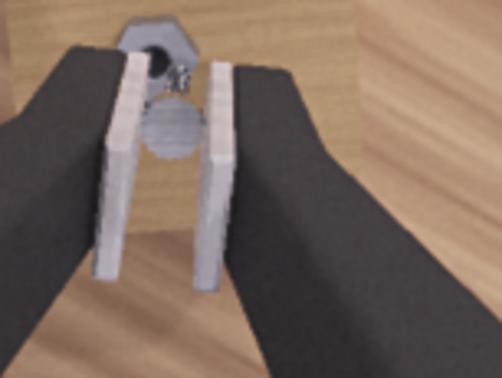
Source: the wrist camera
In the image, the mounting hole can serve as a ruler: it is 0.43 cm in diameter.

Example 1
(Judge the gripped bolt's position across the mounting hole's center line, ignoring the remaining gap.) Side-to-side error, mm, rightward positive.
3 mm
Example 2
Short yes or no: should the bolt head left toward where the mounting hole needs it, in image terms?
Yes
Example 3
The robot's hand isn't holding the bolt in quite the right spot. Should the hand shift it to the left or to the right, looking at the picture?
It should shift it to the left.
